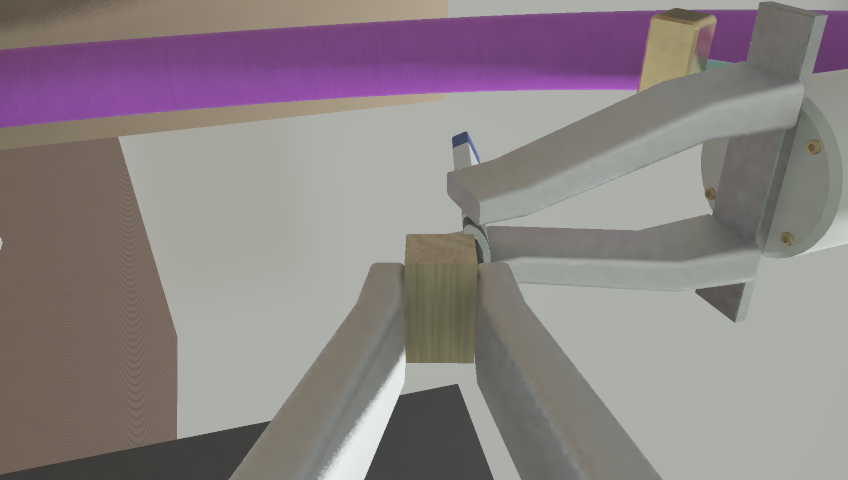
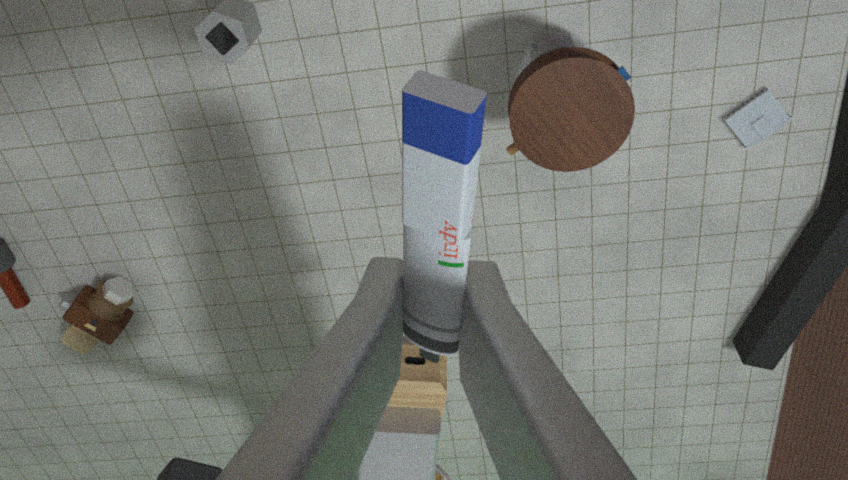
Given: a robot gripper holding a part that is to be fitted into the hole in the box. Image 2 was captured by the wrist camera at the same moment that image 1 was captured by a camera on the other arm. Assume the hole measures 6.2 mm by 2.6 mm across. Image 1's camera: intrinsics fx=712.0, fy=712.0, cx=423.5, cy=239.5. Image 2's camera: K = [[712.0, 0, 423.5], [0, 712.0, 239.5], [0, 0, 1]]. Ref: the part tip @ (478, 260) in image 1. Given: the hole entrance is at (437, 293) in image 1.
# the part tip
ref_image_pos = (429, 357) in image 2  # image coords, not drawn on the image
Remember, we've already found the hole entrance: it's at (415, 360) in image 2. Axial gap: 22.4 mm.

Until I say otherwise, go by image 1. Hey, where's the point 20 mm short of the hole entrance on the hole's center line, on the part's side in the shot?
(436, 255)
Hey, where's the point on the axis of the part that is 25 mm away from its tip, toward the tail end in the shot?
(473, 219)
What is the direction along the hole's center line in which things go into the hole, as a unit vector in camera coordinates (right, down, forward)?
[-0.01, 0.46, -0.89]
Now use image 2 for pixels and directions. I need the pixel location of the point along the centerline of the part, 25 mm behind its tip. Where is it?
(432, 299)
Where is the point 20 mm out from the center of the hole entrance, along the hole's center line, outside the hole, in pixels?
(418, 322)
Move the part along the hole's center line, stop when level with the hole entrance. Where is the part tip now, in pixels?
(423, 399)
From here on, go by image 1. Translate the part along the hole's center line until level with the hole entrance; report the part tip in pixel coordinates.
(484, 303)
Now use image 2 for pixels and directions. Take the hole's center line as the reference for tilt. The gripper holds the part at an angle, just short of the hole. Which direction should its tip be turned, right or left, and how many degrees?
Left, 2 degrees
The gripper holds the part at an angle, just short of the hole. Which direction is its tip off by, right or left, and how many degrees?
Right, 2 degrees
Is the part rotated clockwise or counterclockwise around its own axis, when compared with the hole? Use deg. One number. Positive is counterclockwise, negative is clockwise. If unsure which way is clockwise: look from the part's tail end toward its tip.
-25
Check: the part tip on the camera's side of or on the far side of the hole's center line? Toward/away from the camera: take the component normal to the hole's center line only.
camera's side
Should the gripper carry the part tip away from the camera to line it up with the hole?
yes
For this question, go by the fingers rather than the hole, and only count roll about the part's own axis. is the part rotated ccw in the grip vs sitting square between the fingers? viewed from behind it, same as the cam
no
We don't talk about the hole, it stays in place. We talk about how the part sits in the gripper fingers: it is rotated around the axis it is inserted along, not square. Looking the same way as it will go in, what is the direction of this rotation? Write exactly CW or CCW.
CW
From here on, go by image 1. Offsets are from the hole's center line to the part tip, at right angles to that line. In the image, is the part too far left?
No
